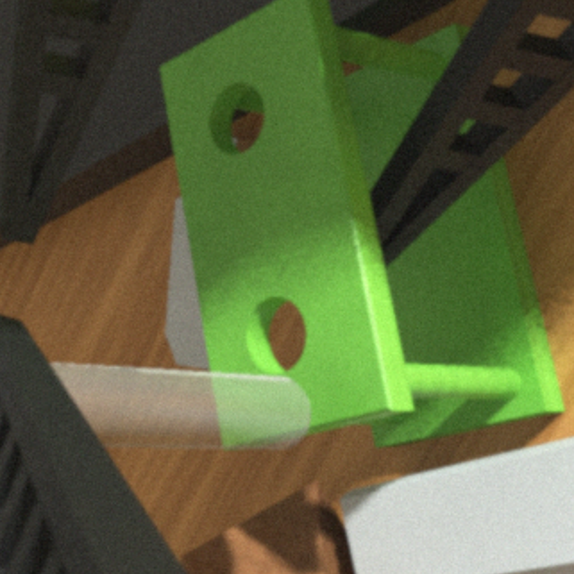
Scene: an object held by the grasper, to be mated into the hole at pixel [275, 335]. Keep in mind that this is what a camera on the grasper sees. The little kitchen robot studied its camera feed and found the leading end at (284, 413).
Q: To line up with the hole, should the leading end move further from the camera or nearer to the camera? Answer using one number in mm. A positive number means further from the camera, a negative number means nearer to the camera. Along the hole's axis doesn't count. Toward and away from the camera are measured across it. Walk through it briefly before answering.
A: Leading end at (284, 413), hole at (275, 335)
Gap along the axis ≈ 7.7 mm
Pushed straight in, it lands at (320, 413)
Its miss has a component of 44.9 px nearer to the camera
Scale that way ≈ 5.28 px/mm
Offset = 44.9 / 5.28 = 8.5 mm
=> 8.5
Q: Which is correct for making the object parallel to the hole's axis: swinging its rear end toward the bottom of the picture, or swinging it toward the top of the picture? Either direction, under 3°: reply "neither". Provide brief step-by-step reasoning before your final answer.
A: Leading end at (284, 413)
30 mm back along its center line: (129, 407)
If it were straight, that would be at (127, 412)
The difference has a component of 5.5 px toward the top of the picture
At about 7.75 px/mm, that's 5.5 / 7.75 = 0.7 mm
Its rear end leans asin(0.7 / 30) = 1° that way, so its leading end points toward the bottom of the picture
=> neither
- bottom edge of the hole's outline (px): (275, 373)
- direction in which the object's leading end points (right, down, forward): [0.82, 0.10, 0.57]
